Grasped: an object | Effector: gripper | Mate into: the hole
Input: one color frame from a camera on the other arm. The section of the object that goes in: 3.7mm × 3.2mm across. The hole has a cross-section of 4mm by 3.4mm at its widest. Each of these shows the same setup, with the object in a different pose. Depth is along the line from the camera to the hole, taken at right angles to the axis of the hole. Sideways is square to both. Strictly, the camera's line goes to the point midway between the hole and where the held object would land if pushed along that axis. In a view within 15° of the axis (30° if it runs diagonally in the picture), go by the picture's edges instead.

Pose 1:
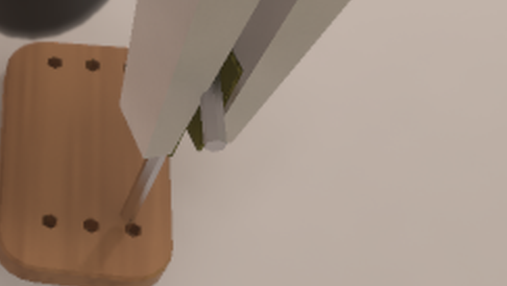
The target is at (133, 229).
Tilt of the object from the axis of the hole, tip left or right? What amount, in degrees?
0 degrees
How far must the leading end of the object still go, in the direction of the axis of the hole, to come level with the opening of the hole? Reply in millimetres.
2.4 mm

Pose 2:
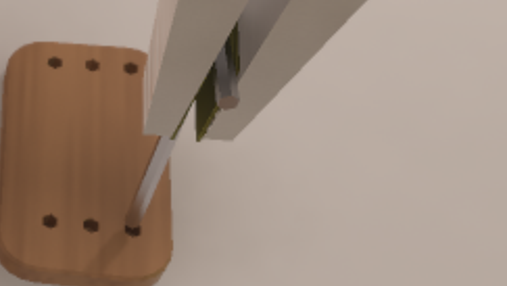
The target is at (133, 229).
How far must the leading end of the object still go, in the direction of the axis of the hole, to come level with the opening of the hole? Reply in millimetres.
2.1 mm

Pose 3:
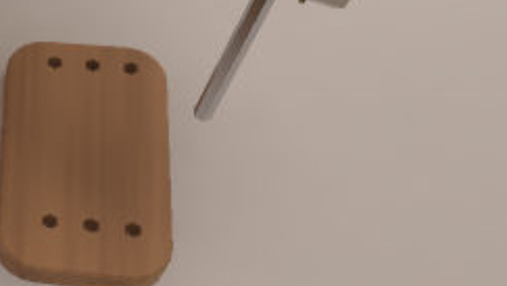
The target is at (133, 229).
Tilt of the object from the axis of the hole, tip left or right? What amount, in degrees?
left, 1 degree
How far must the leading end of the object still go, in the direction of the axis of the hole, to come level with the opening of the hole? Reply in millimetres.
46.3 mm

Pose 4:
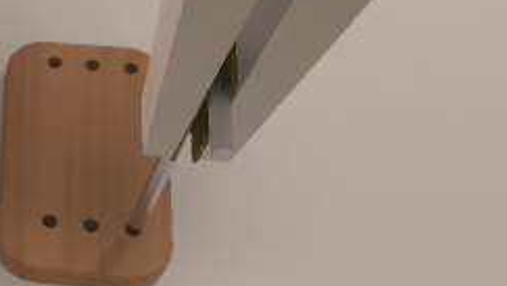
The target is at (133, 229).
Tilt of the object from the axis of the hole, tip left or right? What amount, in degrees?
0 degrees
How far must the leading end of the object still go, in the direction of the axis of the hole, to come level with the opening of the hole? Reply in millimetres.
2.9 mm

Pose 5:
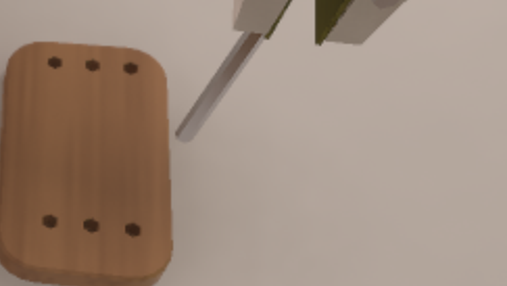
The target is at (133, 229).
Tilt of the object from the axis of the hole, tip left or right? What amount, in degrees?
left, 6 degrees
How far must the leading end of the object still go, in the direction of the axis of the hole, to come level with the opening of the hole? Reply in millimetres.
37.2 mm

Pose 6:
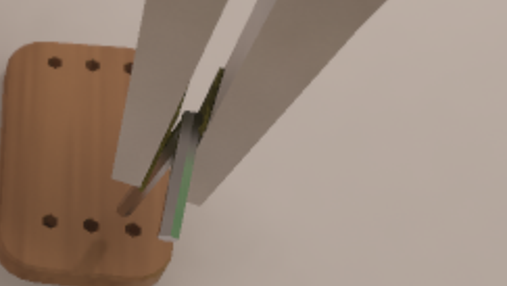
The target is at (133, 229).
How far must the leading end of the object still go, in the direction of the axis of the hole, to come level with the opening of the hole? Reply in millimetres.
5.0 mm

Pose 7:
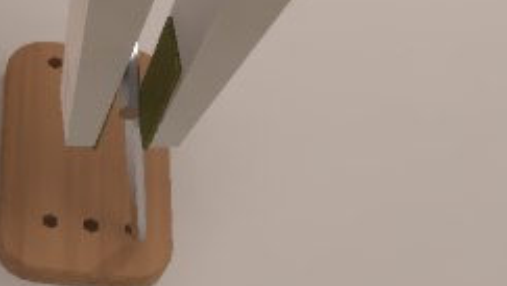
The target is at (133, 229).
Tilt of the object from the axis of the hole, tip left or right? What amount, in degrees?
right, 17 degrees
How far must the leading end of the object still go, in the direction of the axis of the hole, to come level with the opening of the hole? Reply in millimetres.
2.1 mm

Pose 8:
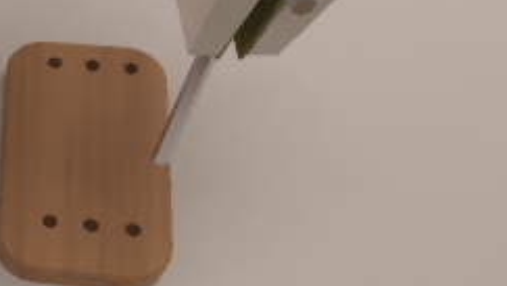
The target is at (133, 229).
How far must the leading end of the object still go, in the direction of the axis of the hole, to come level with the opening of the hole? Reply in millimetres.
24.7 mm
